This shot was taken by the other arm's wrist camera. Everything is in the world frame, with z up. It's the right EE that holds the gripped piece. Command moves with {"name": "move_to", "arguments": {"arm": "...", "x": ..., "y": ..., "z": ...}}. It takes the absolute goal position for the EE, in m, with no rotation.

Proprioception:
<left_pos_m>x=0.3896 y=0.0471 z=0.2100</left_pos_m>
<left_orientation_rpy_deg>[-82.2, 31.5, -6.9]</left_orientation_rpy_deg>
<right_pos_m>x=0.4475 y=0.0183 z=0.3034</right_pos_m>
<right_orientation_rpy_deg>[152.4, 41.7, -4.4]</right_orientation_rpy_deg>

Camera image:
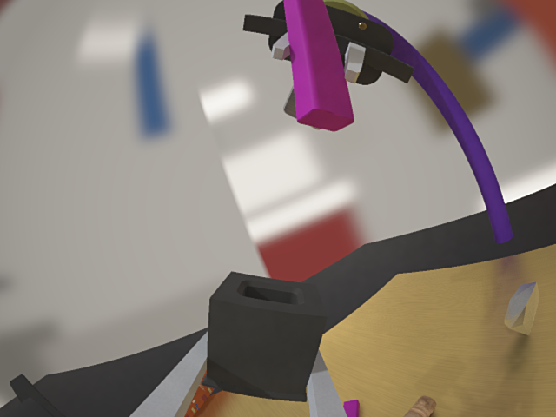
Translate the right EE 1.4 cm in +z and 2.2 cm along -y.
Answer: {"name": "move_to", "arguments": {"arm": "right", "x": 0.4475, "y": -0.0037, "z": 0.3174}}
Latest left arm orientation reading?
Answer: [-82.2, 31.5, -6.9]
